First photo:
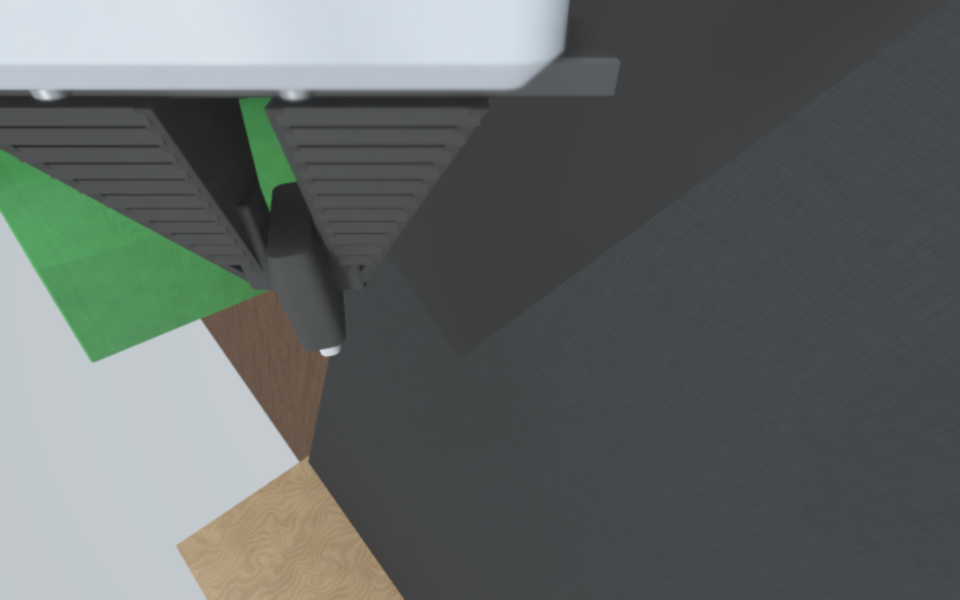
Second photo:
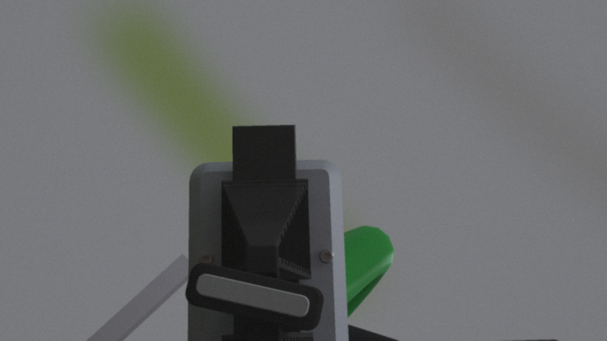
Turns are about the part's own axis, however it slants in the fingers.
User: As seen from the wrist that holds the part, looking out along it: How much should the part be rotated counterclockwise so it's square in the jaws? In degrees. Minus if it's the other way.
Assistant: -14
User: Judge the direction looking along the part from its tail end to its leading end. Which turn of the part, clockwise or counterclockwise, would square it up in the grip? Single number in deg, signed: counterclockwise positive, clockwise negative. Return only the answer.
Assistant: -14
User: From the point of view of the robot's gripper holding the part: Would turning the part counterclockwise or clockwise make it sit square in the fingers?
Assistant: clockwise
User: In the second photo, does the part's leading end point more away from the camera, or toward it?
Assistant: toward
